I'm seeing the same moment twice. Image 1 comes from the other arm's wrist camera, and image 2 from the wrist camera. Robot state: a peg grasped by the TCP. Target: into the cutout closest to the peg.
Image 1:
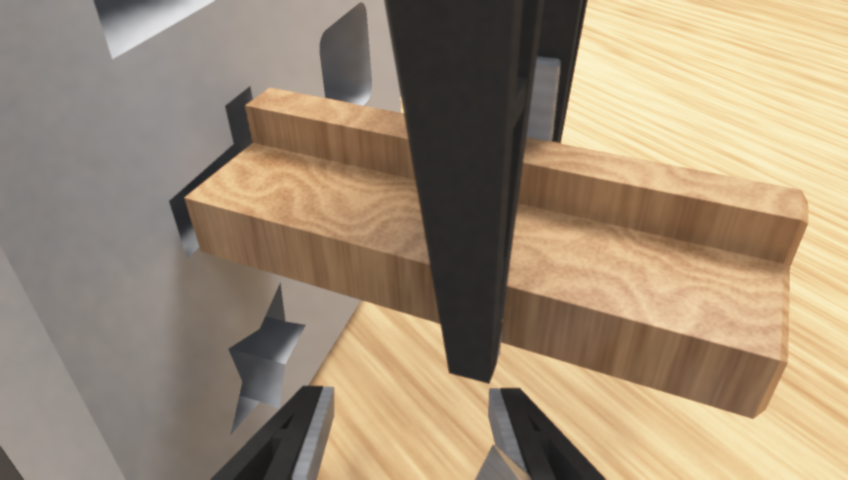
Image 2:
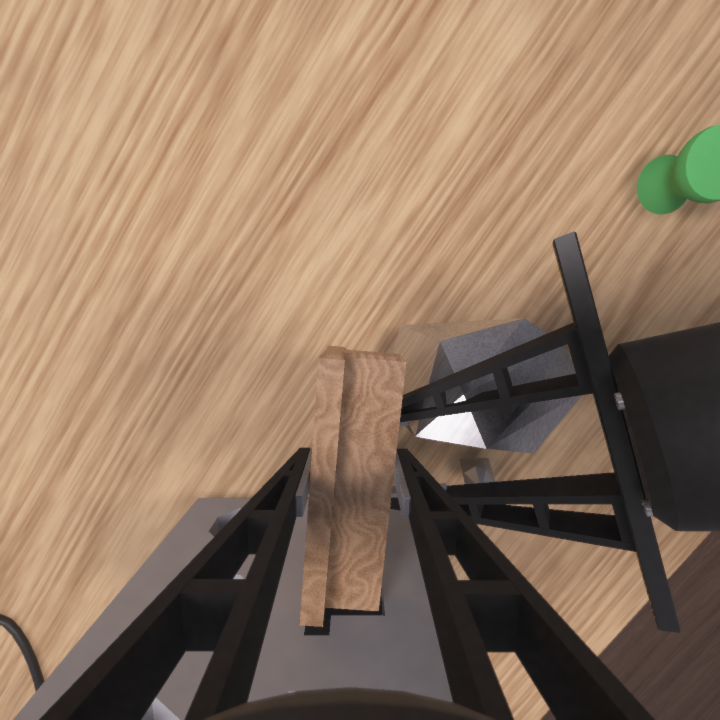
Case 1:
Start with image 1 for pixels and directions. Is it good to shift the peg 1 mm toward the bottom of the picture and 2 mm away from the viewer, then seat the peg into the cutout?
No. That move goes the wrong way. Swing the peg's rear end 3° toward the top of the picture and 3° away from the viewer, pivoting on its tip. Move the peg 1 mm toward the bottom of the picture and 2 mm toward the viewer. Then push it straight in.
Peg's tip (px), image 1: [235, 183]
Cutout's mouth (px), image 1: [224, 187]
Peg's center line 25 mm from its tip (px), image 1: [349, 212]
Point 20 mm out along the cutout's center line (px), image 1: [318, 206]
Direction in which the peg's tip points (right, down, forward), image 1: [-0.91, -0.24, 0.34]
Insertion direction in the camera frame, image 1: [-0.94, -0.19, 0.28]
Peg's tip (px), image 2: [341, 598]
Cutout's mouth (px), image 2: [346, 601]
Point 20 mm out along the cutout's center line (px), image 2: [346, 554]
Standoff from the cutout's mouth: 1 mm
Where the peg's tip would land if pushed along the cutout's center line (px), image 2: [341, 600]
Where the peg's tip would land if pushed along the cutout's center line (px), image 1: [230, 182]

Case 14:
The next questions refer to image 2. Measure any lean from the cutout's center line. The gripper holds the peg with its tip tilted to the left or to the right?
The tip is tilted to the left.

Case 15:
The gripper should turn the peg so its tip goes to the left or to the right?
So the tip goes to the right.
